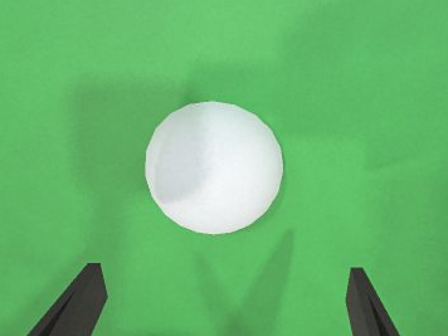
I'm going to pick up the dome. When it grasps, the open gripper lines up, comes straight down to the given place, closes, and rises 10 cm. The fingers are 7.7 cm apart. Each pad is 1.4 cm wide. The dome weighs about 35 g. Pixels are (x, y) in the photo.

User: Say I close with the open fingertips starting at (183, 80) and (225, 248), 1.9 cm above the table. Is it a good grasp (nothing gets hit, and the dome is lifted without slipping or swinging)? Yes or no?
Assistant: No
